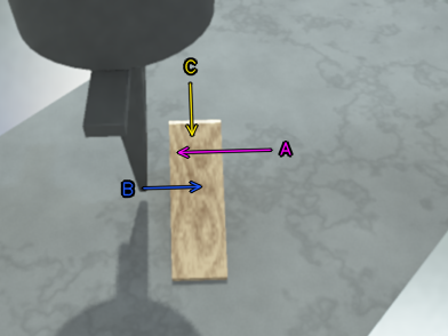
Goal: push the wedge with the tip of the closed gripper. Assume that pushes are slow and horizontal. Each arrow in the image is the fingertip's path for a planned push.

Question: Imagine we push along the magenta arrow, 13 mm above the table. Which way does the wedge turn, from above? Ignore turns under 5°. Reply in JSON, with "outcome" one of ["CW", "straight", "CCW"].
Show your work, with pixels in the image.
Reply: The push goes from [270, 149] to [178, 152].
In the image, it goes mostly left.
The center of mass is at [196, 187].
The push's line passes above the center of mass.
Pushing left, above the center of mass, turns it counterclockwise.
Answer: {"outcome": "CCW"}
